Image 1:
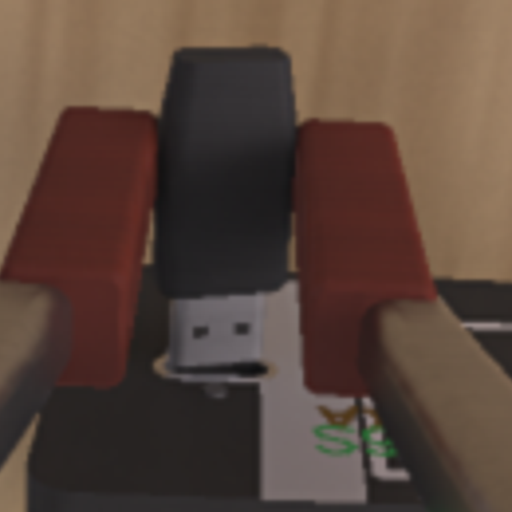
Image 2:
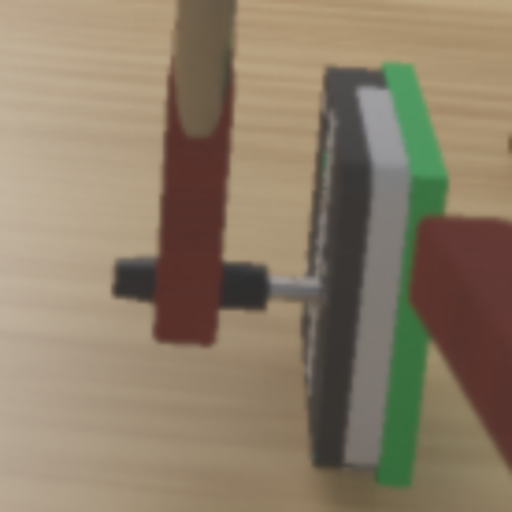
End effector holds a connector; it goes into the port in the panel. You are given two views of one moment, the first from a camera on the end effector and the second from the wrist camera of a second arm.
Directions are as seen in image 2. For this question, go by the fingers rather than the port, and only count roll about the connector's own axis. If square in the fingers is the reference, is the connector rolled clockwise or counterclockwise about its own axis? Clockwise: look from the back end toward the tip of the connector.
Counterclockwise
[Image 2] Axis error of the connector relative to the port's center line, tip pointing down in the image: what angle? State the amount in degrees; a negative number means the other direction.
0
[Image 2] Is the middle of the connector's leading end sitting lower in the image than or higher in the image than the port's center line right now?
Lower
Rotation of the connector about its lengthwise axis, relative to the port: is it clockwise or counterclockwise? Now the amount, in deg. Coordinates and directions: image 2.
16° counterclockwise
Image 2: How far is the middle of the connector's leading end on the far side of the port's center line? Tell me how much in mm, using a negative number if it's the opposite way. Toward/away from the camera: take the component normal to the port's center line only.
0.5
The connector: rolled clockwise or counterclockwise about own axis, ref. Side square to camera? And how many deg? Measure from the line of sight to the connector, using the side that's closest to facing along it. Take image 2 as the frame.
Unclear from this view: somewhere between 28° clockwise and 0°. A closer look or another angle would help.
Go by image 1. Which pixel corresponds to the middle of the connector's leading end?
(215, 359)
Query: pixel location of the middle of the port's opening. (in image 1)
(216, 368)
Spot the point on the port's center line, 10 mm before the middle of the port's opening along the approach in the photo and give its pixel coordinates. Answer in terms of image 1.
(222, 259)
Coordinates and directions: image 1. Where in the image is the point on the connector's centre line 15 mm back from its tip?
(224, 196)
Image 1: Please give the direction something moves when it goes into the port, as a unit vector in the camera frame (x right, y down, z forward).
[-0.07, 0.95, 0.29]
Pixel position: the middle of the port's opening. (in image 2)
(322, 281)
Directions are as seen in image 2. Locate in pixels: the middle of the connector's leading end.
(320, 291)
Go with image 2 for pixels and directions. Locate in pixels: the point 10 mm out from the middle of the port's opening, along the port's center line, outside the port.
(246, 276)
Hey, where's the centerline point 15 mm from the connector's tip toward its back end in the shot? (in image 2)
(206, 283)
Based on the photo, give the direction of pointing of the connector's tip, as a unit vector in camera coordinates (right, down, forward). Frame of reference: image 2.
[1.00, 0.07, -0.05]
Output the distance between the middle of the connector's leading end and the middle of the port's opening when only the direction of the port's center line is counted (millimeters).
0.1
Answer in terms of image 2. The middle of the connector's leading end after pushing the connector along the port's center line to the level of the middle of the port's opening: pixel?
(321, 291)
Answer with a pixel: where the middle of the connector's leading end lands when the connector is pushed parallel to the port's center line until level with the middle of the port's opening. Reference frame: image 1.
(215, 361)
